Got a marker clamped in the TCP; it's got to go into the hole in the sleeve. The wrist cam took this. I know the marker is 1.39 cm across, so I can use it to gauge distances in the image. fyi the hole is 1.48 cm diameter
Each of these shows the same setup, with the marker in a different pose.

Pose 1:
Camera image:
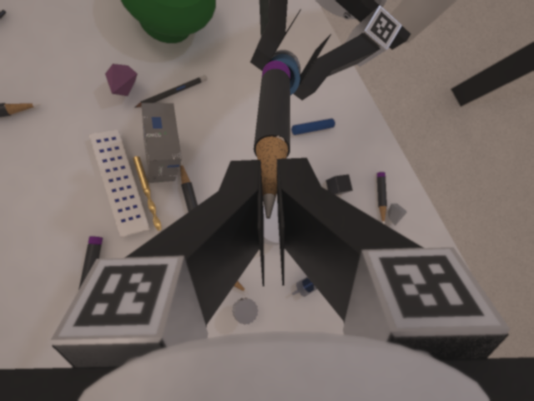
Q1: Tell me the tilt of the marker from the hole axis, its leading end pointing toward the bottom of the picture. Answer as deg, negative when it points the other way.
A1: -19
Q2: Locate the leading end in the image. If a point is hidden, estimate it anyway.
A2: (275, 73)
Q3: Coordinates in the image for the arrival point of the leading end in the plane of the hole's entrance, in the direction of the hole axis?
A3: (276, 69)

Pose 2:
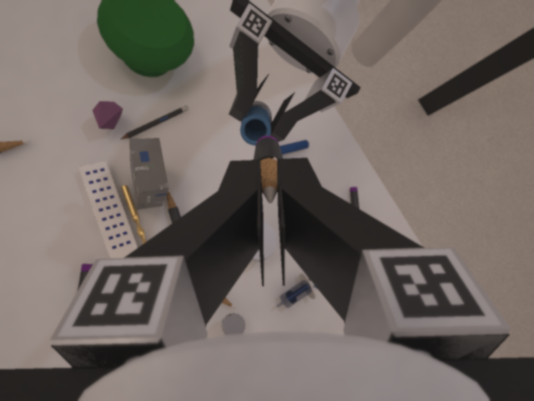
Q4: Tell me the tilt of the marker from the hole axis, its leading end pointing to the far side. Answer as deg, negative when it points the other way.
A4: 9
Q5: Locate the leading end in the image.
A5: (267, 147)
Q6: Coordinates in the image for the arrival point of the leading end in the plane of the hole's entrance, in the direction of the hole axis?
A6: (267, 133)

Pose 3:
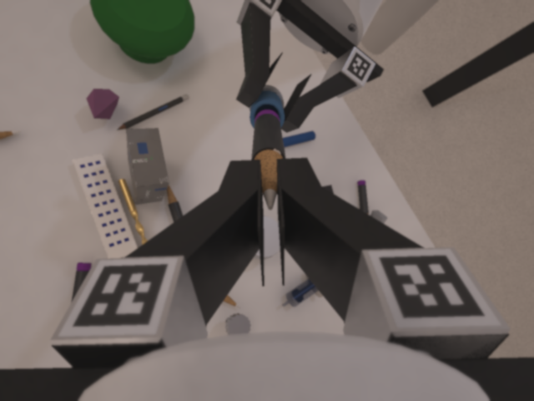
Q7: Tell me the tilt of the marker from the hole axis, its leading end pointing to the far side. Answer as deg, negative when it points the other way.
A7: 0
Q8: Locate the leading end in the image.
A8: (267, 122)
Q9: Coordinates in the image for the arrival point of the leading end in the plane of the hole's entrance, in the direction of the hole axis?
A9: (267, 117)

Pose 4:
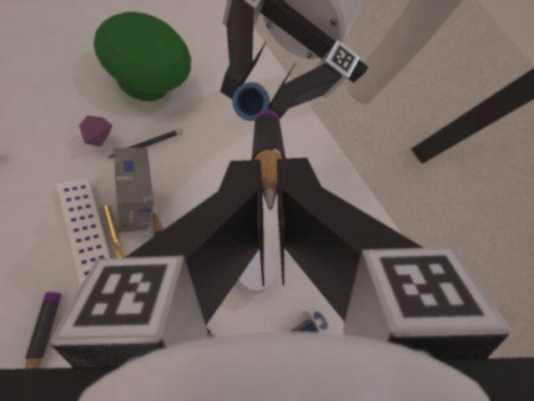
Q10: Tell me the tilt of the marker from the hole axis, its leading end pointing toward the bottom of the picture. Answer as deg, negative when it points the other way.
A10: -12
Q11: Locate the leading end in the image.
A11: (267, 122)
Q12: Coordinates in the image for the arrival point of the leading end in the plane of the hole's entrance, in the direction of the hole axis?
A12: (267, 121)

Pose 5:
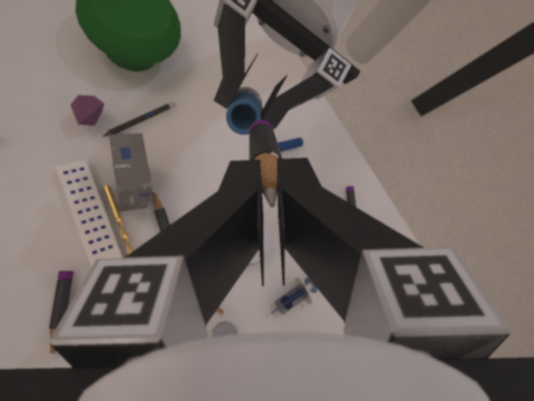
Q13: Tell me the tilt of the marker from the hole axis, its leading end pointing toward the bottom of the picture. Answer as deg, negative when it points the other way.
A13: 2
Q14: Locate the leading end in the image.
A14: (261, 132)
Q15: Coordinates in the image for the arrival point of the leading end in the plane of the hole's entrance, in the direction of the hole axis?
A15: (261, 128)

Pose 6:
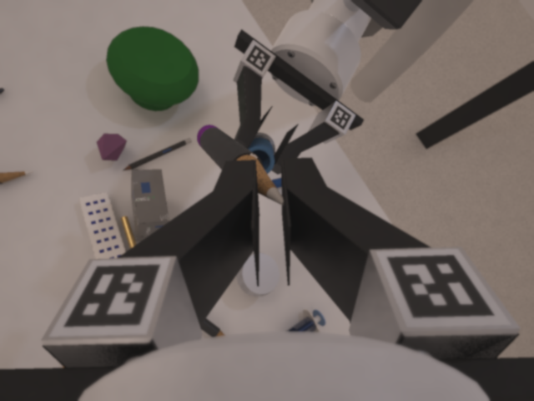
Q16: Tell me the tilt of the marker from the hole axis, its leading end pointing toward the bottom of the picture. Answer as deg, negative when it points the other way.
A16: -2
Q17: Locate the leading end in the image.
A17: (209, 137)
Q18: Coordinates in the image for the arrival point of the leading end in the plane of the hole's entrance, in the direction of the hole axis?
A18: (215, 129)

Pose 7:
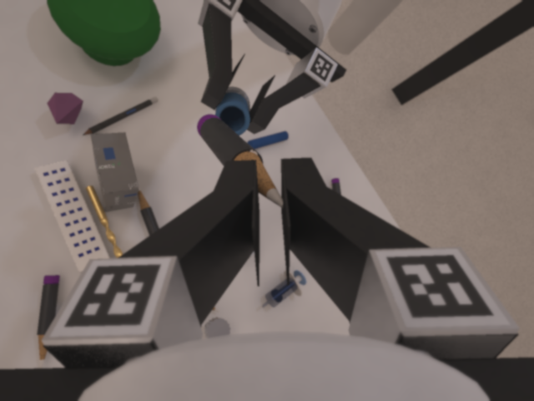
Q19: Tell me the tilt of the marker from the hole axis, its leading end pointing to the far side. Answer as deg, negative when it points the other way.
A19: 5
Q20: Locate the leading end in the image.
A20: (209, 126)
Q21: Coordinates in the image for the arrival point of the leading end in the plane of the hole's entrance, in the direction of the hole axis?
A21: (211, 120)

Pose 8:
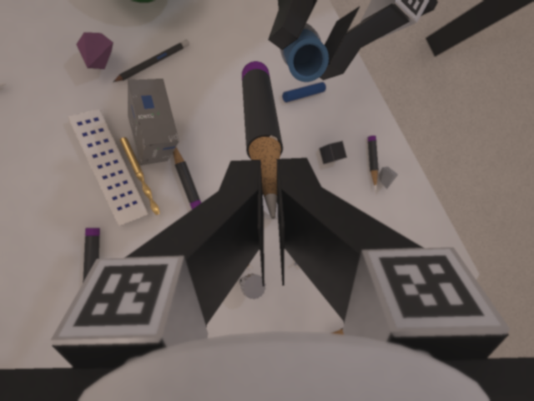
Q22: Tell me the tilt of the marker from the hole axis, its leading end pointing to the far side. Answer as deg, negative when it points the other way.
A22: -11
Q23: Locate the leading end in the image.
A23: (255, 74)
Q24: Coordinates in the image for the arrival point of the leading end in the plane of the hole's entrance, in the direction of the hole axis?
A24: (255, 71)
